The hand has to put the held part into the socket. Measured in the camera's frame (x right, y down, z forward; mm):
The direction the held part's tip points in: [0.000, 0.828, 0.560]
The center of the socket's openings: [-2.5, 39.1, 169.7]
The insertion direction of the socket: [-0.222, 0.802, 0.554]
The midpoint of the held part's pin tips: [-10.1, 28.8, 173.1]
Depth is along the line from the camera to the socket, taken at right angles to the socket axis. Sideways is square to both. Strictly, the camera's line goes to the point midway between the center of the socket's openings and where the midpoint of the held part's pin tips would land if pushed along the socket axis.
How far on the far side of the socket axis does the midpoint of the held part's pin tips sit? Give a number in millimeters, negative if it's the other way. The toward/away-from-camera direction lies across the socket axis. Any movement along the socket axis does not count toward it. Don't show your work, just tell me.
7.0
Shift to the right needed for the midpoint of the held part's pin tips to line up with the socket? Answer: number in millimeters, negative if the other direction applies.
10.3
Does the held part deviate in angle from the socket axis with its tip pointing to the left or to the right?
right
